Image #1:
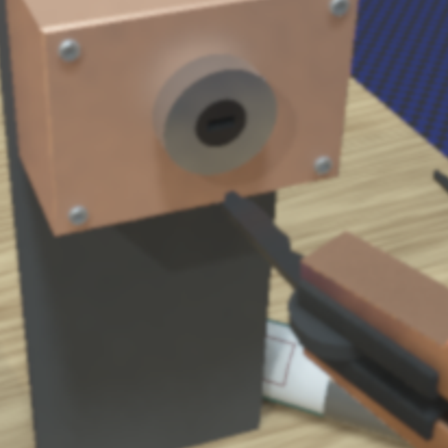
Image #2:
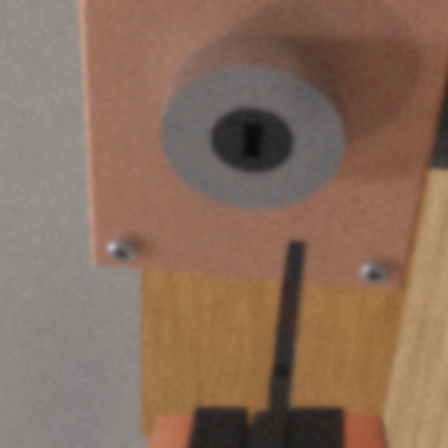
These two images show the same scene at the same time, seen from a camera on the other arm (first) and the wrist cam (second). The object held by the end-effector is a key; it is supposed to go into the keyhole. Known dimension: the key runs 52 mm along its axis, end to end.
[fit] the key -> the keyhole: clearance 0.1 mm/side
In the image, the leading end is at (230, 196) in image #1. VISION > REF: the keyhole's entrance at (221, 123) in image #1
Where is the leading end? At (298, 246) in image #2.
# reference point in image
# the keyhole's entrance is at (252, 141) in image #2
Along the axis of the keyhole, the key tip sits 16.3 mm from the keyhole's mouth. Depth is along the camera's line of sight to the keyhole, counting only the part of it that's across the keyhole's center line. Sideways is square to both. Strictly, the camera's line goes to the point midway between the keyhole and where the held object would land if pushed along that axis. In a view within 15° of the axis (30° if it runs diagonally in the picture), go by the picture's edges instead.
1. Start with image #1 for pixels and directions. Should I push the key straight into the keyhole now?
No. Swing the key's rear end 5 degrees left, pivoting on its leading end. Turn it 6 degrees clockwise, as seen from its rear end. Shift the key 7.8 mm right and 4.3 mm toward the camera. Then slide it straight in.
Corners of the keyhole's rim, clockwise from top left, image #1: (207, 120), (235, 115), (234, 126), (206, 131)
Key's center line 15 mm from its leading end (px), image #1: (265, 233)
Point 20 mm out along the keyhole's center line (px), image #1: (258, 171)
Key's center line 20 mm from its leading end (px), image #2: (285, 350)
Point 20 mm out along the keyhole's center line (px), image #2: (241, 237)
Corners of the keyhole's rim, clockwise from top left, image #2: (243, 122), (263, 124), (260, 159), (241, 157)
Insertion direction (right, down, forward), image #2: [0.02, -0.63, 0.78]
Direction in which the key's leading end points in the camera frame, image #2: [0.05, -0.56, 0.83]
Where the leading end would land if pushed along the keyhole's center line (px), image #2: (302, 168)
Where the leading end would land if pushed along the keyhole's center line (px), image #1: (201, 156)

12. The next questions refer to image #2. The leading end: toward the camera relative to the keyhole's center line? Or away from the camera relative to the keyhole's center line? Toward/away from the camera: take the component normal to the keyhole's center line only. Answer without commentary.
Away

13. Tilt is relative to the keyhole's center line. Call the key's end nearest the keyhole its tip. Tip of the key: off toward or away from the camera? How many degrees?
Away, 5°

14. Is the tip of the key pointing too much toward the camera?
No
